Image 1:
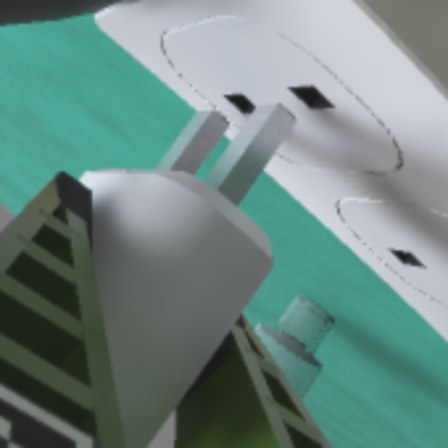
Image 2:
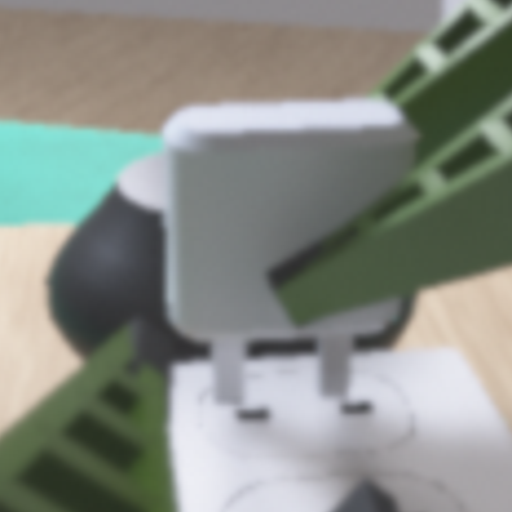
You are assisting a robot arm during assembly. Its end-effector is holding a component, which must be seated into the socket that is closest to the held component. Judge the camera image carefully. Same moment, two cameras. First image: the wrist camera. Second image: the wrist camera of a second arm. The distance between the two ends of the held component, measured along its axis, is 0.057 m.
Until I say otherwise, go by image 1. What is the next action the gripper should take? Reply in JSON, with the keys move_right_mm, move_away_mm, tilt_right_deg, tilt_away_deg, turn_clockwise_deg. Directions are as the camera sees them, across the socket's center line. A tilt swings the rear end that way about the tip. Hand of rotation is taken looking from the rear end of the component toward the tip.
{"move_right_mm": 2.6, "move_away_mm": -4.7, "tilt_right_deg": 0, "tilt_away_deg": 0, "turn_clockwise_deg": 0}
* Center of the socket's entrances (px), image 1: (274, 100)
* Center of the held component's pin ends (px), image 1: (244, 113)
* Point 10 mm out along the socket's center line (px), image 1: (238, 151)
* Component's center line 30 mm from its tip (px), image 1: (134, 267)
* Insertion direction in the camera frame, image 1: [0.58, -0.81, 0.05]
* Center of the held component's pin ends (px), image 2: (280, 398)
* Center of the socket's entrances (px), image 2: (305, 411)
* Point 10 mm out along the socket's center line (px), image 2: (307, 368)
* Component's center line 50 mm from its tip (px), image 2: (288, 155)
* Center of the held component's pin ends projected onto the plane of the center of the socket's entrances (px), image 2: (279, 410)
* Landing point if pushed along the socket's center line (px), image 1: (255, 99)
